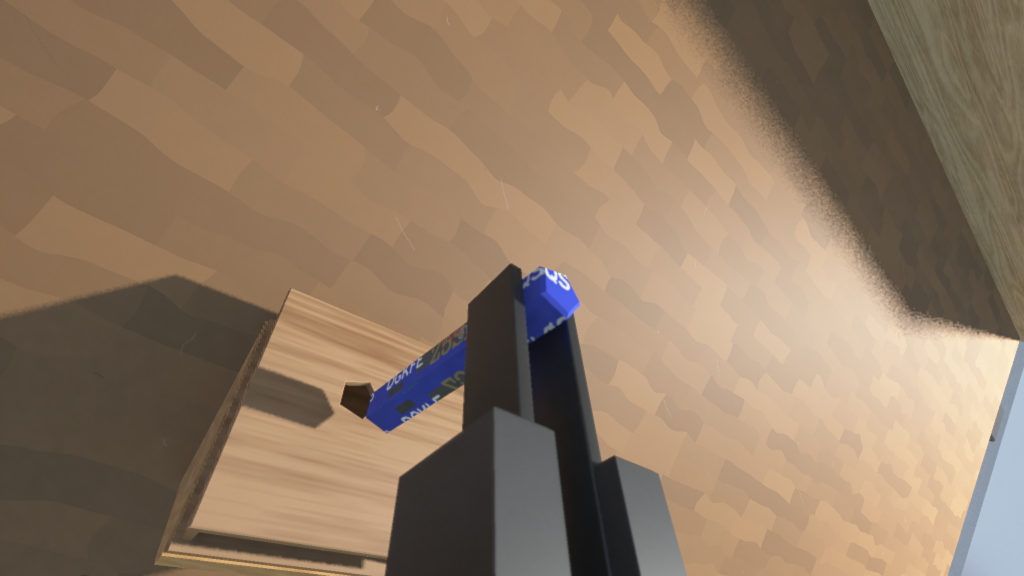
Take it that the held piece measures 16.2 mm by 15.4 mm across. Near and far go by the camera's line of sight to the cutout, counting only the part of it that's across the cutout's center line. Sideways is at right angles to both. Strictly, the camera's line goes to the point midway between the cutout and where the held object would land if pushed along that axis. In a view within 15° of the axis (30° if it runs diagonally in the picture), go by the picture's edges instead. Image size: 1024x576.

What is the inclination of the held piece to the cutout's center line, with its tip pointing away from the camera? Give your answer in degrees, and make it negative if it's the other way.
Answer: +2

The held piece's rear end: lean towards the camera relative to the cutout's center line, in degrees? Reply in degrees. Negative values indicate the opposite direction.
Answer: +2

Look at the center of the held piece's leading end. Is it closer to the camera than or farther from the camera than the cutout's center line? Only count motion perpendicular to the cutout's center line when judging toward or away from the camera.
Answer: closer

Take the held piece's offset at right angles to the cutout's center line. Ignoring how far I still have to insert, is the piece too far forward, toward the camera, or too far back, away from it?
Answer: It's too far forward.

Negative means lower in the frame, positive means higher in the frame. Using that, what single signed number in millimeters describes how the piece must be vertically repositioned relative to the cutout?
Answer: +11 mm

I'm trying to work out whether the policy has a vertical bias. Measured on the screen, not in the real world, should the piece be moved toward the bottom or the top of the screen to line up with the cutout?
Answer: Top
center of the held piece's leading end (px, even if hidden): [383, 412]
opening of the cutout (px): [359, 397]
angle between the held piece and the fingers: 85 degrees
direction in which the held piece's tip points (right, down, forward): [-0.67, 0.50, 0.56]
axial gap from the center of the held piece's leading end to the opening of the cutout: 14 mm
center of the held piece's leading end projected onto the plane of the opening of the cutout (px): [367, 426]
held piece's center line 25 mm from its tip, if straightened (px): [417, 383]
